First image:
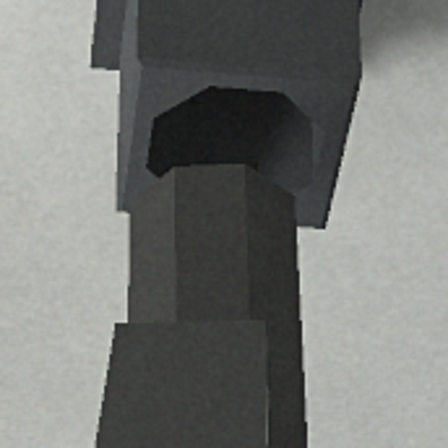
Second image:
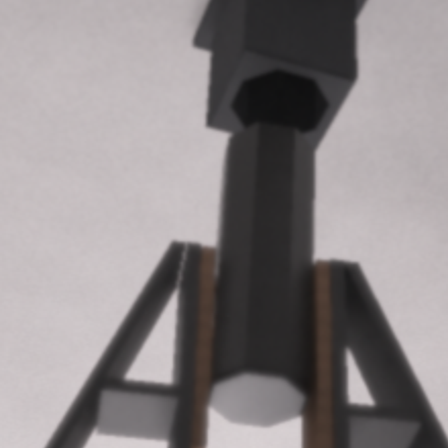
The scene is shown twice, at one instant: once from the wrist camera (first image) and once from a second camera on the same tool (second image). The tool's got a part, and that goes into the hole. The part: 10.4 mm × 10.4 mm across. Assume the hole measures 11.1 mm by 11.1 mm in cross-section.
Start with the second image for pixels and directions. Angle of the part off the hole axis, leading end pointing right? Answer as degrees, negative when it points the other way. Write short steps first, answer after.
Leading end at (269,152)
30 mm back along its center line: (258,363)
If it were straight, that would be at (262,366)
The difference has a component of 4.2 px left
At about 9.7 px/mm, that's 4.2 / 9.7 = 0.4 mm
Its rear end leans asin(0.4 / 30) = 1° that way, so its leading end points right
Final answer: 1
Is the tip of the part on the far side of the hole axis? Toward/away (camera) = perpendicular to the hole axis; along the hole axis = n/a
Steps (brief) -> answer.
The second image: leading end at (269,152), hole at (279,105)
The first image: leading end at (213,216), hole at (234,150)
Let g be the gap along the axis, d the offset away from the second image's camera, and s the offset to the right in the second image
s ≈ -1.1 mm
In the second image it looks 5.5 mm out along the axis: 0.7 g + 0.71 d = 5.5
In the first image it looks -1.4 mm across the axis (right is positive): -0.98 d + 0.2 s = -1.4
Solving: g = 6.6 mm, d = 1.2 mm
Final answer: Yes
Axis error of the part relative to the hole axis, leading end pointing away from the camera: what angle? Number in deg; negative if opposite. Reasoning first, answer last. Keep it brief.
If it were straight, the part would be seen about 47° from end-on
It's seen about 46° from end-on
Its rear end leans 47 - 46 = 1° towards the camera, so its leading end points away from the camera
Final answer: 1
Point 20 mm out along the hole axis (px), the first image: (236,390)
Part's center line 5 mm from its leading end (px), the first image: (214,275)
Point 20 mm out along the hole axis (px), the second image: (276,234)
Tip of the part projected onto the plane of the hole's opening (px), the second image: (270,112)
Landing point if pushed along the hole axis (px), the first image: (213,141)
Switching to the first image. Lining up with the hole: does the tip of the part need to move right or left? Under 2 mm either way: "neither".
neither
